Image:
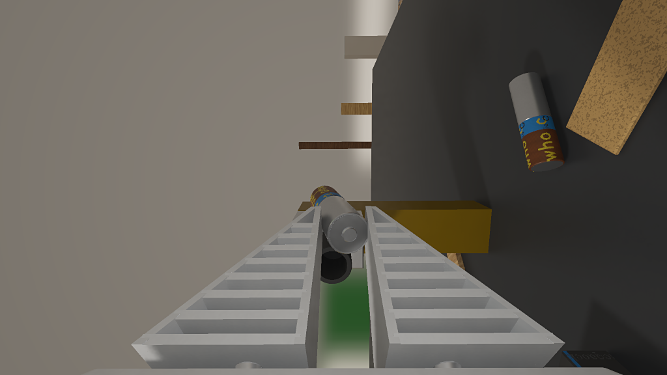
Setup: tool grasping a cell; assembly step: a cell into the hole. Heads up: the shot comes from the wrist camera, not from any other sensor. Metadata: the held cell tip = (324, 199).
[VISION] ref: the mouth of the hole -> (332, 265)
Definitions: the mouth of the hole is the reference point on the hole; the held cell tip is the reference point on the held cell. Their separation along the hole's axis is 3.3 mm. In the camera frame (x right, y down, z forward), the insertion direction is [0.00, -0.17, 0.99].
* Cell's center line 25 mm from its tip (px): (334, 213)
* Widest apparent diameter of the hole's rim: 31 px
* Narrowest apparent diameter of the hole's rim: 28 px
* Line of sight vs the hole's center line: 25°
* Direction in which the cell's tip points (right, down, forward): [-0.21, -0.18, 0.96]
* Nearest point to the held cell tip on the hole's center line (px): (331, 268)
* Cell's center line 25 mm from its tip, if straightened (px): (321, 212)
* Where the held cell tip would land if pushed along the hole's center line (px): (324, 198)
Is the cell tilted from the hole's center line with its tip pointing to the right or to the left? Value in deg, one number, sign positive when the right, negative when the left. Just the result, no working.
-12
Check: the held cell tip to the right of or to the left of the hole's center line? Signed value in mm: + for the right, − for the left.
-7.7
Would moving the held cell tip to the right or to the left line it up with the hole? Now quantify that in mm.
7.7 mm right
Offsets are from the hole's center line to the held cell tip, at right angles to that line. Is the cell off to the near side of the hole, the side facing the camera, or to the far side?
near
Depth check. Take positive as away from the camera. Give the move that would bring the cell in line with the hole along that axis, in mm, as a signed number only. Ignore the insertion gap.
+35.7
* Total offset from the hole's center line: 36.6 mm
